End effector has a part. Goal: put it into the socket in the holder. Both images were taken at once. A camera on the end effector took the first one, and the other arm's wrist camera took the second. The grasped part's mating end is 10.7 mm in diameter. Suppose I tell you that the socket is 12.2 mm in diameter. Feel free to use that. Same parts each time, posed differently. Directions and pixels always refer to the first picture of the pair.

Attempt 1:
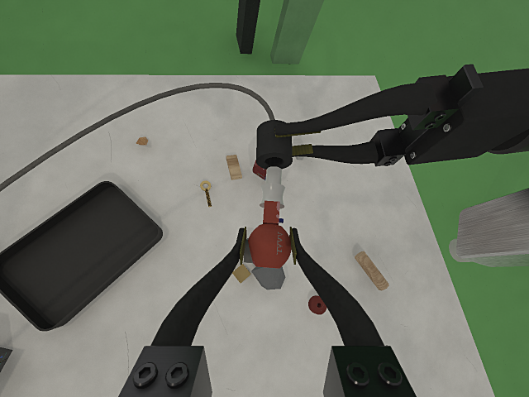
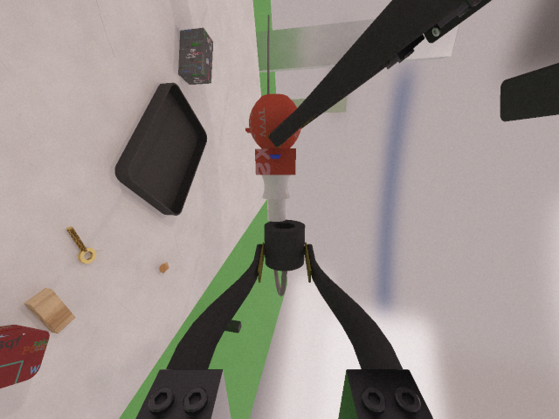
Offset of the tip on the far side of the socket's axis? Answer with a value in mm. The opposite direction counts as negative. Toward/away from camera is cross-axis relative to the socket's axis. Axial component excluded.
5

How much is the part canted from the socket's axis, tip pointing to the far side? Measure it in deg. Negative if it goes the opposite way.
0

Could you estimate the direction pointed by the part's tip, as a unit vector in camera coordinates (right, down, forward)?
[0.07, -0.97, 0.25]

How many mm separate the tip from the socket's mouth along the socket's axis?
4 mm

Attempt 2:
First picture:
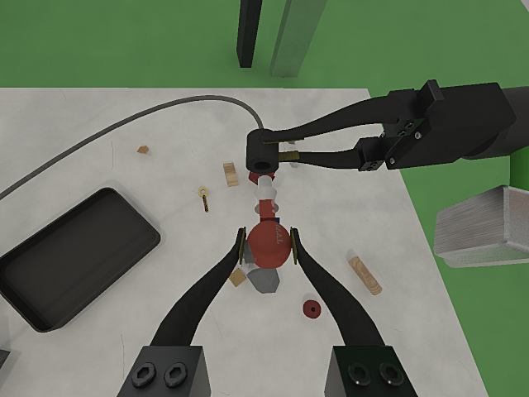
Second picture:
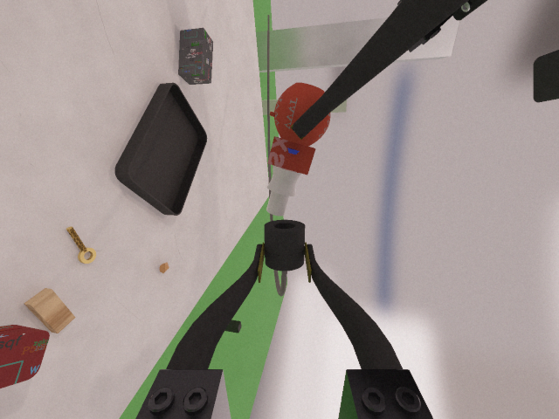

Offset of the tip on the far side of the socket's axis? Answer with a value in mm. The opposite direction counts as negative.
5

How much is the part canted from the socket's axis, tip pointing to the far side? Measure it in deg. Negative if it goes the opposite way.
16

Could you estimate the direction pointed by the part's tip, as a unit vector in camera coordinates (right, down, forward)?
[-0.06, -0.84, 0.54]

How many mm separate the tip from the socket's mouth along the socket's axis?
8 mm

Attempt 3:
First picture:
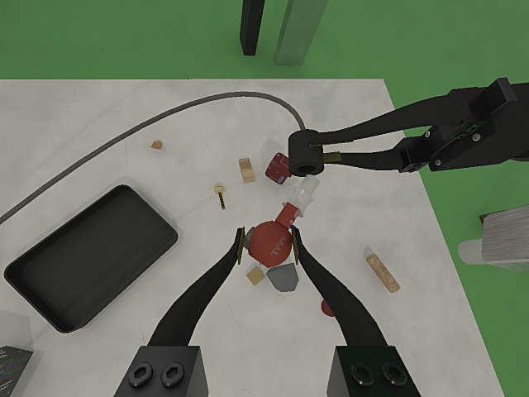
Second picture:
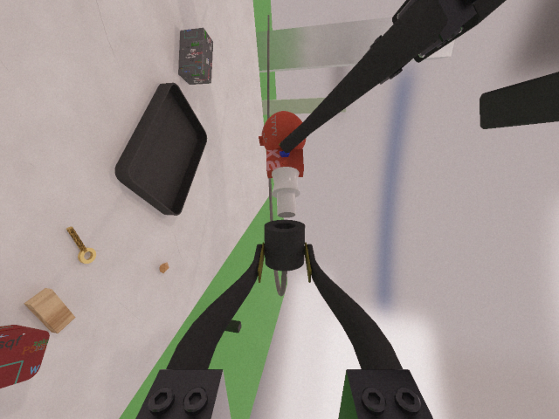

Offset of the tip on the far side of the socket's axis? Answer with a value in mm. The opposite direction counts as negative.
0

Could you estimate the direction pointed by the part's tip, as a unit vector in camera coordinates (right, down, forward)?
[0.56, -0.81, 0.19]

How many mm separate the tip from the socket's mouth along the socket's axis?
8 mm

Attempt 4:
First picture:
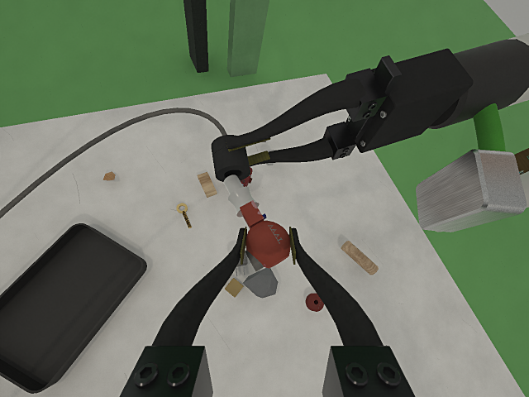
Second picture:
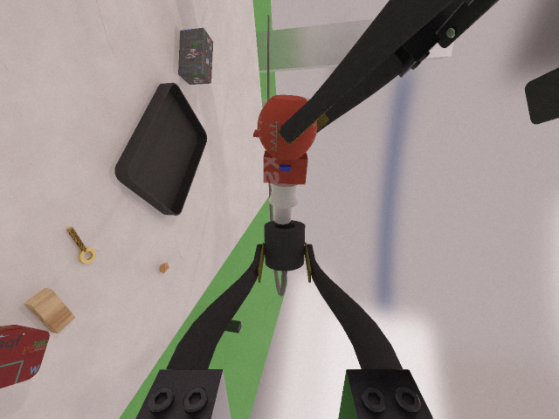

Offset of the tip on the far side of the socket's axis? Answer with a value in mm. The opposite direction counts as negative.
2

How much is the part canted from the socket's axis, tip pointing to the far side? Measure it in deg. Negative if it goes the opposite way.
4

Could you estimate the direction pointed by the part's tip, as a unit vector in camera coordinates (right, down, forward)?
[-0.50, -0.81, 0.30]

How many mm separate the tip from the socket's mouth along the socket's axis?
3 mm
